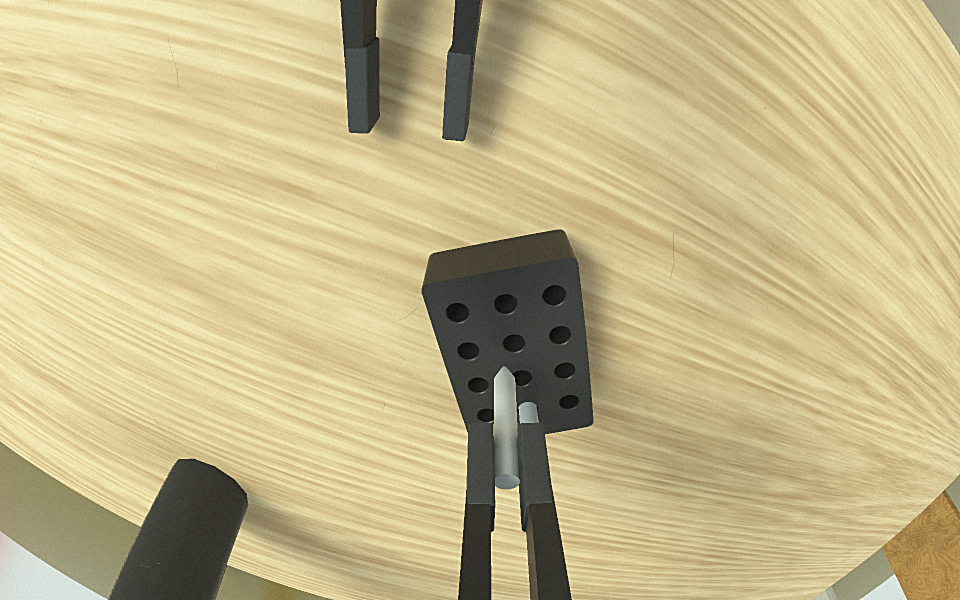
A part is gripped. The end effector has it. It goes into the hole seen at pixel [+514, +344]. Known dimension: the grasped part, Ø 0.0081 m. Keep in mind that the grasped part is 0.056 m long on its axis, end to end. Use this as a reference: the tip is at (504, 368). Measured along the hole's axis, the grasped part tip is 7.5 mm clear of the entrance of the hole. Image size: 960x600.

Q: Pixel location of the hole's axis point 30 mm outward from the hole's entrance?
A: (518, 394)
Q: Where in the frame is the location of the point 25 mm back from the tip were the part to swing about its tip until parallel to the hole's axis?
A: (506, 412)
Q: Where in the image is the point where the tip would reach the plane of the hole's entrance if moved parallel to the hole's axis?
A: (503, 356)
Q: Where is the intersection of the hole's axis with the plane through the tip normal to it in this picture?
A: (515, 355)
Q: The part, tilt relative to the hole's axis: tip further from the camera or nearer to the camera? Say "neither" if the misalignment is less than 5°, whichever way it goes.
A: neither
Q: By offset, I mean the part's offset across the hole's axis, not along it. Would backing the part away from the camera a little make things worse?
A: Yes
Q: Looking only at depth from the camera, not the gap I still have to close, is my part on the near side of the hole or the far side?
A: It's on the far side.
